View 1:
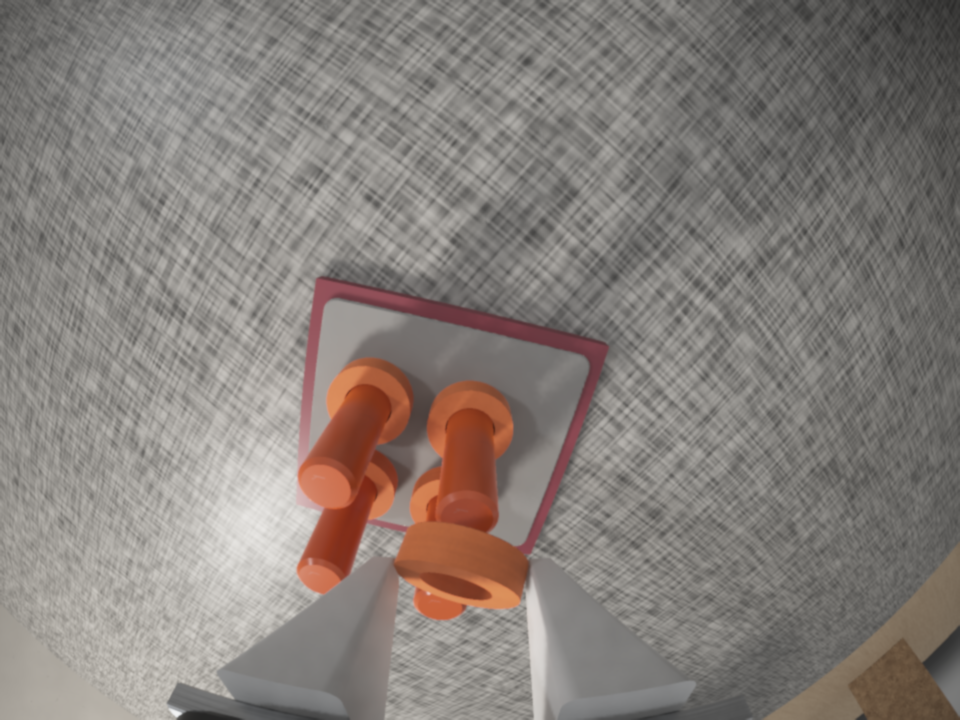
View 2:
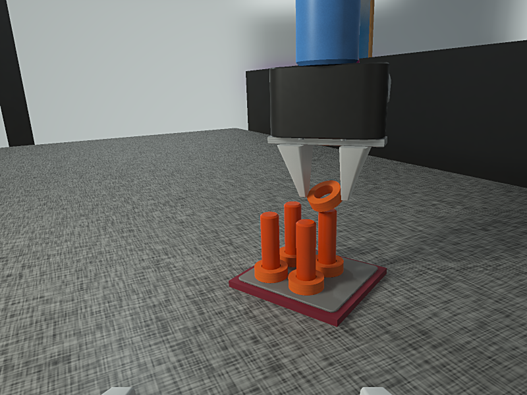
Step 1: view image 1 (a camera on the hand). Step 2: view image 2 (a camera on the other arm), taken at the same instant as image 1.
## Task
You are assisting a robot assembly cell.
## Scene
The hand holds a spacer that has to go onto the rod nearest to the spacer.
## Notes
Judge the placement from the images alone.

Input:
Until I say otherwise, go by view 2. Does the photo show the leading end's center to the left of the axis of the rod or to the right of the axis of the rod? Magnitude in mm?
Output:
0 mm

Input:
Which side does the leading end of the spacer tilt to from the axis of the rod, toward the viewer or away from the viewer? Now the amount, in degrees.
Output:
22° away

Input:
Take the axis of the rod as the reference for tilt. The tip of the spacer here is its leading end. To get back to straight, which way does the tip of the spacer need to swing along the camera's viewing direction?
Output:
Toward the camera

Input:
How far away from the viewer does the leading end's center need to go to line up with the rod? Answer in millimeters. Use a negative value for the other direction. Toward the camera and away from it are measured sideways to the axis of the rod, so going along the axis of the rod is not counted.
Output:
2

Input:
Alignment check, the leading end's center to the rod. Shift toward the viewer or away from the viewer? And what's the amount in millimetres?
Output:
2 mm away

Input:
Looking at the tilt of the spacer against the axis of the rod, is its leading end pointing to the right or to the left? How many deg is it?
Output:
21° right

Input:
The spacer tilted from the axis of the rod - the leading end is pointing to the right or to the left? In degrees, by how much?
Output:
21° right
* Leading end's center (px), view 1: (466, 550)
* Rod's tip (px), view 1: (466, 519)
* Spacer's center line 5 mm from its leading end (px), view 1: (461, 569)
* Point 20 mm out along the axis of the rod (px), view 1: (465, 576)
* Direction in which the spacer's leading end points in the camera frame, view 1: [0.26, -0.67, 0.69]
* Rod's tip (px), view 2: (327, 209)
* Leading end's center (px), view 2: (327, 200)
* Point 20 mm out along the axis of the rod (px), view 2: (327, 187)
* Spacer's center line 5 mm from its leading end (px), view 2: (325, 195)
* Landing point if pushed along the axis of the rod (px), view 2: (327, 210)
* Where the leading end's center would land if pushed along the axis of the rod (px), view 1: (467, 525)
